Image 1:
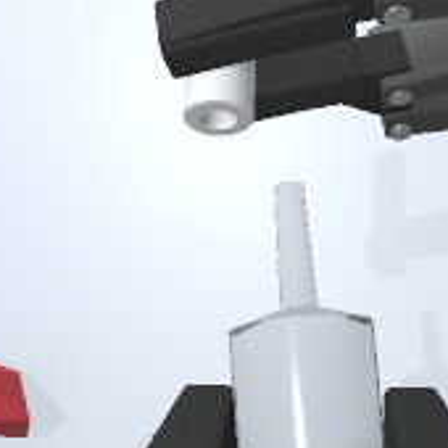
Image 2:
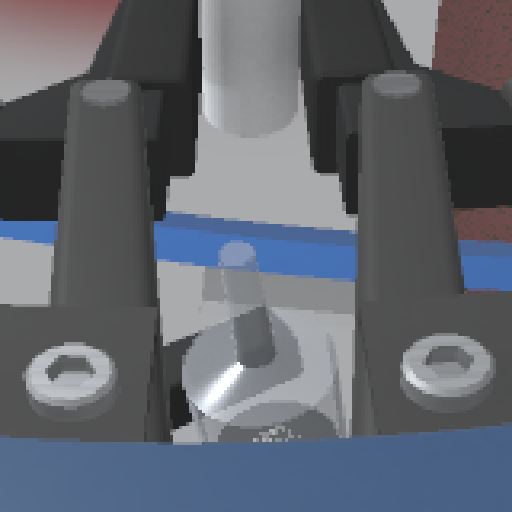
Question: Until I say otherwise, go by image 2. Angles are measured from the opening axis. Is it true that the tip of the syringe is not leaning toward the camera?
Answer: Yes

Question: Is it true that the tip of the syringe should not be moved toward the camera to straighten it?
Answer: No

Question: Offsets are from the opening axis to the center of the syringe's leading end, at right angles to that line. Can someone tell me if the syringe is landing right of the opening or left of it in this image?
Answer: It's landing left of it.

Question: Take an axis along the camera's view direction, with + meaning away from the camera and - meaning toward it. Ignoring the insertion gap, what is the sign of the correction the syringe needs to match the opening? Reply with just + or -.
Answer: +

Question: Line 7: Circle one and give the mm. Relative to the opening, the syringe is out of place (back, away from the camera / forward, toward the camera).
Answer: Forward, toward the camera, 12.6 mm

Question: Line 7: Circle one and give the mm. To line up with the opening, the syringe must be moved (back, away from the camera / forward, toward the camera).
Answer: Back, away from the camera, 12.6 mm

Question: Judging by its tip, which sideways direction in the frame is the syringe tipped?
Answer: Left

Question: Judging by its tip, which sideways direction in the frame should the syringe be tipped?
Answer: Right

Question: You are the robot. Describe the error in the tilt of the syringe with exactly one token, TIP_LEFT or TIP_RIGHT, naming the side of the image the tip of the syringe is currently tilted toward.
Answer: TIP_LEFT
